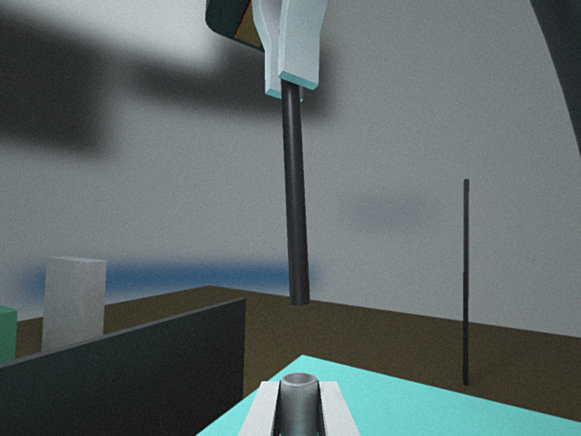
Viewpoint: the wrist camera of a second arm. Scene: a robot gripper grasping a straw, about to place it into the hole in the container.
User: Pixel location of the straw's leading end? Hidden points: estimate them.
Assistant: (300, 303)

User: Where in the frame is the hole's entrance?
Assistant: (299, 378)

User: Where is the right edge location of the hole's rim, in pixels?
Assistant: (313, 378)

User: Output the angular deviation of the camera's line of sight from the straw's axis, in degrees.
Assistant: 82°

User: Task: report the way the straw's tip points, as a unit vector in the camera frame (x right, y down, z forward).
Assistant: [0.05, 0.99, -0.12]

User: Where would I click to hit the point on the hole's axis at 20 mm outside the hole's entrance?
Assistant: (299, 321)

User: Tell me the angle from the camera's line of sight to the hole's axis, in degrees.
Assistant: 72°

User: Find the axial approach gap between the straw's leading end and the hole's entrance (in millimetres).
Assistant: 25.3 mm

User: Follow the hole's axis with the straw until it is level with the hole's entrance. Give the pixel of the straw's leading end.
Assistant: (300, 365)

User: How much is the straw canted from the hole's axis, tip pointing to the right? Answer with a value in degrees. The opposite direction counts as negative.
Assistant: 3

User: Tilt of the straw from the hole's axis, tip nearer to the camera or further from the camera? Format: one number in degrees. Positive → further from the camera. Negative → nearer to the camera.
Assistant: 3

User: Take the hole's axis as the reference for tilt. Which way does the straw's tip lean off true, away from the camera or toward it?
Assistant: Away

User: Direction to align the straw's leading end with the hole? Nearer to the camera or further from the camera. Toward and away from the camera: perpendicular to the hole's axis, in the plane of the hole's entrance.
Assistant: Nearer

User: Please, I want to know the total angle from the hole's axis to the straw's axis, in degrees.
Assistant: 4°
